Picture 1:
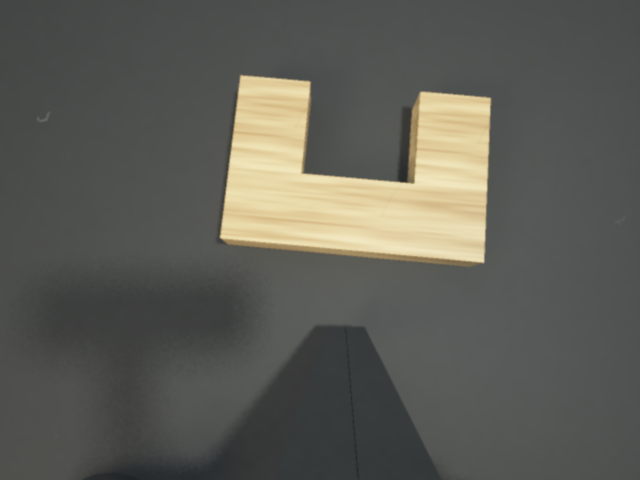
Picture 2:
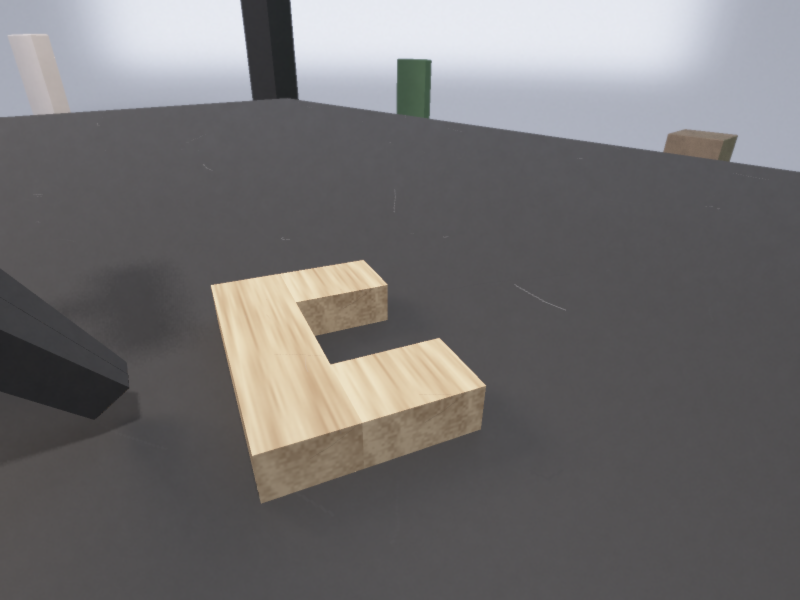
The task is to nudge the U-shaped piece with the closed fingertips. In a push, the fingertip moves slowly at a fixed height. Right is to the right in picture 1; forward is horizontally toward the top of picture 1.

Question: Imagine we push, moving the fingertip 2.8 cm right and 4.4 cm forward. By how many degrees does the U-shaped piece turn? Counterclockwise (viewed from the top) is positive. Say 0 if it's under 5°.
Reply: 20

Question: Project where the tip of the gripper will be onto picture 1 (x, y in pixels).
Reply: (421, 214)

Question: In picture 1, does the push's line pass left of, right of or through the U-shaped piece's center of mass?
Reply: Right of it

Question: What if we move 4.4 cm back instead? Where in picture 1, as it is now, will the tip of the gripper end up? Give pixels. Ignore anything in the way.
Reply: (345, 470)
